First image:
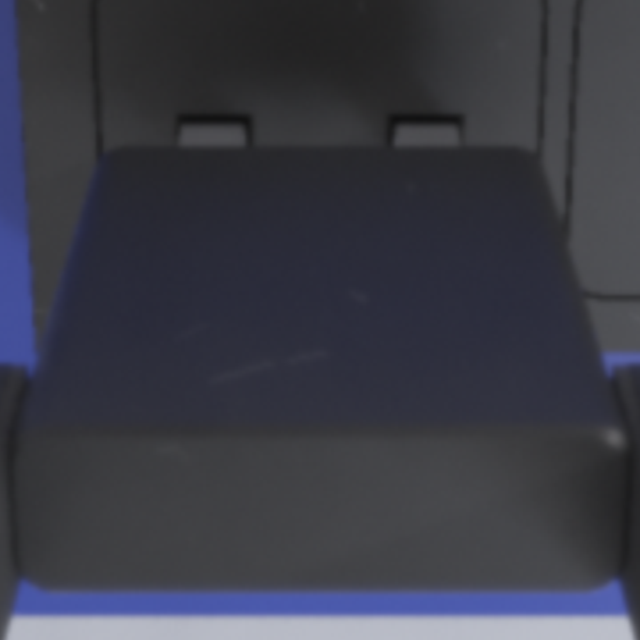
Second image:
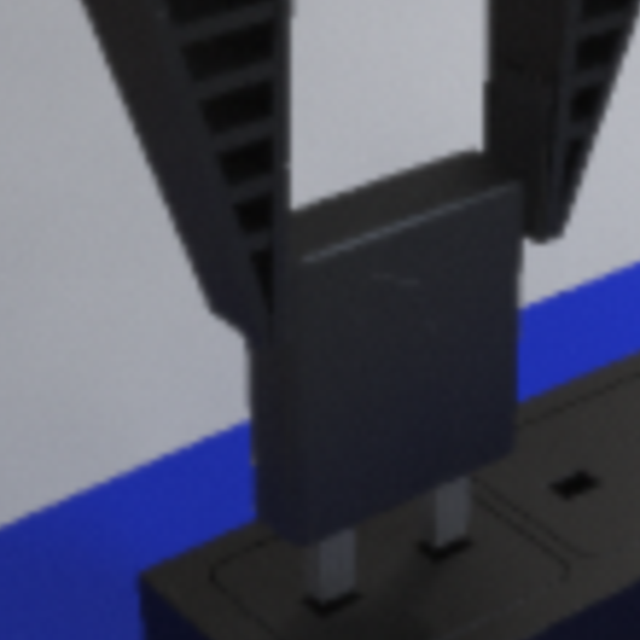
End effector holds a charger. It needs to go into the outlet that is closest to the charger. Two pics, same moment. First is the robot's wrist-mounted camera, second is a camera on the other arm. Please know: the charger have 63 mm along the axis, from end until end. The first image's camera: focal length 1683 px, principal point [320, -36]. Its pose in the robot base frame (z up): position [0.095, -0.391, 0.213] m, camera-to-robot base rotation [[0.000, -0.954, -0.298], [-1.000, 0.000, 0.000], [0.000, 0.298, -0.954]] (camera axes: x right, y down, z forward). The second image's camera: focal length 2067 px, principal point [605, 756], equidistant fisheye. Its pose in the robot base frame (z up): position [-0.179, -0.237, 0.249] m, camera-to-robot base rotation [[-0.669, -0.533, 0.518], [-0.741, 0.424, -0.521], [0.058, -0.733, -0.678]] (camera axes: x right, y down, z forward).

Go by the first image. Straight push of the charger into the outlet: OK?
Yes. It's lined up and straight, so slide it straight in.
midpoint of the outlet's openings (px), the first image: [319, 139]
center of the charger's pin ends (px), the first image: [319, 141]
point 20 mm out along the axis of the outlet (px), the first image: [319, 224]
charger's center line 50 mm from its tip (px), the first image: [319, 407]
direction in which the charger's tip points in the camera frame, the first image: [0.00, -0.30, 0.95]
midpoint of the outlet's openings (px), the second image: [389, 571]
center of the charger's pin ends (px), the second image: [387, 564]
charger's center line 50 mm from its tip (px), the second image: [386, 284]
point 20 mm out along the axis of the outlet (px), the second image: [388, 466]
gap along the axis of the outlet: 1.2 mm
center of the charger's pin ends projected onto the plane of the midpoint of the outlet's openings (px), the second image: [388, 570]
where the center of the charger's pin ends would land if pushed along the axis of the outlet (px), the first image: [319, 137]
